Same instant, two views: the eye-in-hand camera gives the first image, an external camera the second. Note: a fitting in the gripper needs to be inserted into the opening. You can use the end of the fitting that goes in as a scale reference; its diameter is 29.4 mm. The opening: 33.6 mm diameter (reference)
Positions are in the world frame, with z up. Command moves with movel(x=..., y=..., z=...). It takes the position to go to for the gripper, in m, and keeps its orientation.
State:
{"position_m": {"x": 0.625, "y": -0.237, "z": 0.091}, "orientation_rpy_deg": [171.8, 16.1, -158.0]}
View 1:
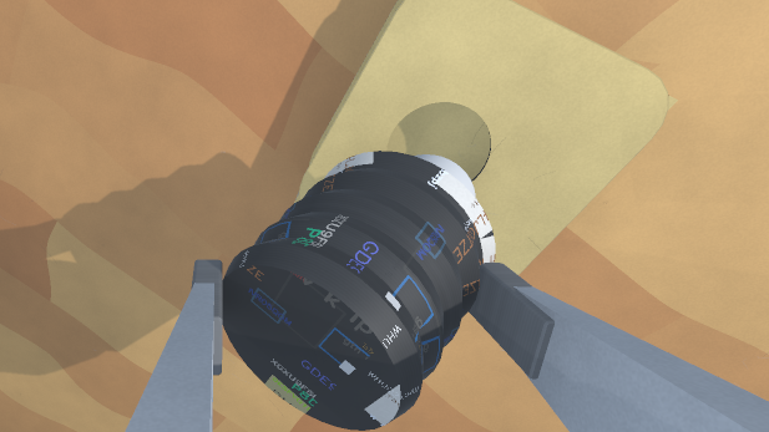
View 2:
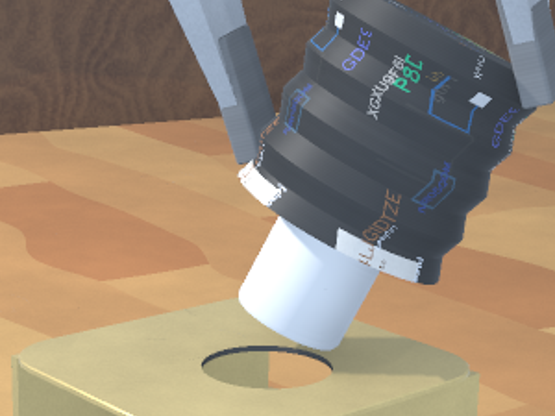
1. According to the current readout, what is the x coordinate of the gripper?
0.625
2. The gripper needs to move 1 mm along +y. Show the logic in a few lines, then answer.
Now at {"x": 0.625, "y": -0.237, "z": 0.091}
Move by {"x": 0.000, "y": 0.001, "z": 0.000}
x: 0.625 + 0.000 = 0.625
y: -0.237 + 0.001 = -0.236
z: 0.091 + 0.000 = 0.091
Final answer: movel(x=0.625, y=-0.236, z=0.091)
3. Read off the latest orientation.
[171.8, 16.1, -158.0]
